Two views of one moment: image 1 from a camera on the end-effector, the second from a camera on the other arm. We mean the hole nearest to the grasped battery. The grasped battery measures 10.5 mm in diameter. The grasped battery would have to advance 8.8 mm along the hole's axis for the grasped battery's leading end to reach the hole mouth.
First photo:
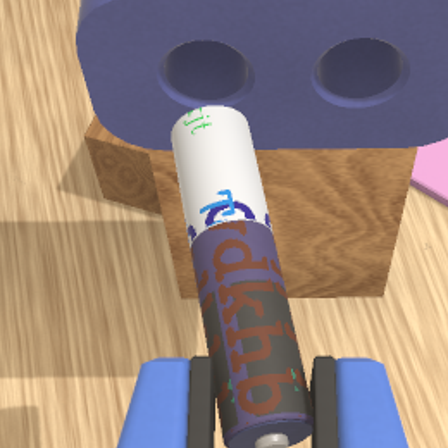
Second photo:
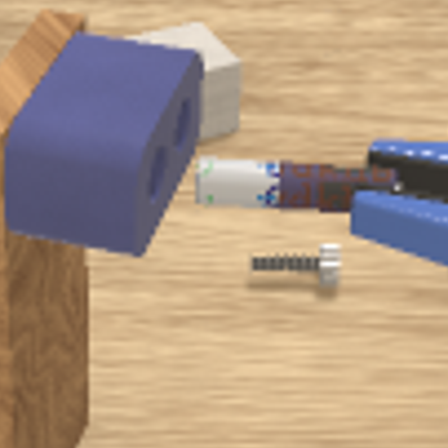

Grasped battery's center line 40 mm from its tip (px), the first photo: (264, 404)
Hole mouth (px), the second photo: (157, 173)

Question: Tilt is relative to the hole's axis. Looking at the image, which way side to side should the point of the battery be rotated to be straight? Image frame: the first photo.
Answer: Right

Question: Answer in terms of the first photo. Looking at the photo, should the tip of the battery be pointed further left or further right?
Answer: It should be pointed further right.

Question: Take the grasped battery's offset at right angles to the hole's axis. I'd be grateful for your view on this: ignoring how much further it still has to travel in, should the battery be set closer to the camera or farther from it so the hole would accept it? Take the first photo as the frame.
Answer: closer

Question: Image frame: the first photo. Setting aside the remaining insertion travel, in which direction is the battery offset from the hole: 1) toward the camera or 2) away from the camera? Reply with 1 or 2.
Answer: 2
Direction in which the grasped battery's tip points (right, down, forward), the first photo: [-0.18, -0.88, 0.45]
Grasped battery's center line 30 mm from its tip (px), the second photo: (331, 188)
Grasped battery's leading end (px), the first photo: (209, 130)
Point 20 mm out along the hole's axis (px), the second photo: (245, 188)
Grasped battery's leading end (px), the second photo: (196, 181)
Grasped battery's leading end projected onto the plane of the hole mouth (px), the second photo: (158, 174)

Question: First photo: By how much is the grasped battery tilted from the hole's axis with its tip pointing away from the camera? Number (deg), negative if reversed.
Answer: 1
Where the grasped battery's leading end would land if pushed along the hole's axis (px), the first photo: (211, 80)
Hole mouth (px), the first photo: (206, 76)
